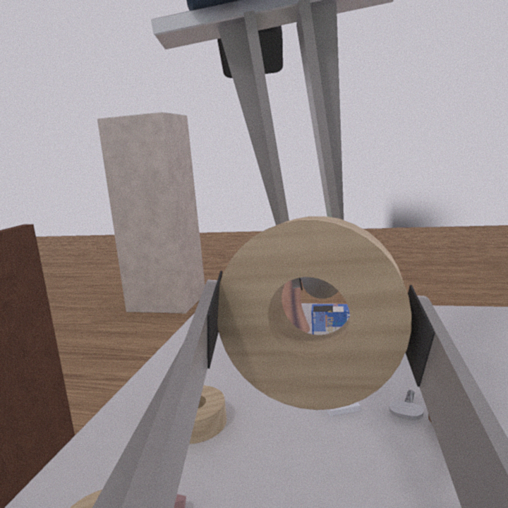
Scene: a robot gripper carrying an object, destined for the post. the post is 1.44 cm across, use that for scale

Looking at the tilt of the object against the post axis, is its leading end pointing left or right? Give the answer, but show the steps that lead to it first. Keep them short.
Leading end at (316, 300)
10 mm back along its center line: (312, 308)
If it were straight, that would be at (319, 308)
The difference has a component of 7.0 px left
At about 3.42 px/mm, that's 7.0 / 3.42 = 2.0 mm
Its tail end leans asin(2.0 / 10) = 12° that way, so its leading end points right
Answer: Right
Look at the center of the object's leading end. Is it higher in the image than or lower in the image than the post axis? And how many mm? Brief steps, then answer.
Leading end at (316, 300), post at (322, 278)
Gap along the axis ≈ 14.7 mm
Pushed straight on, it lands at (313, 290)
Its miss has a component of 11.7 px down in the image
Scale that way ≈ 2.81 px/mm
Offset = 11.7 / 2.81 = 4.2 mm
Answer: Lower, 4.2 mm
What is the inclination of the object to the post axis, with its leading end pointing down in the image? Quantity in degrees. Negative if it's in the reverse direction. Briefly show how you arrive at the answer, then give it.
Leading end at (316, 300)
10 mm back along its center line: (312, 308)
If it were straight, that would be at (319, 308)
The difference has a component of 0.2 px down in the image
At about 3.31 px/mm, that's 0.2 / 3.31 = 0.1 mm
Its tail end leans asin(0.1 / 10) = 1° that way, so its leading end points up in the image
Answer: -1
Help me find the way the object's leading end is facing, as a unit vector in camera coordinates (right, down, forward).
[0.26, -0.14, 0.96]
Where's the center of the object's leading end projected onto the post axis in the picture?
(326, 287)
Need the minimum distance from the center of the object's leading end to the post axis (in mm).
5.2 mm
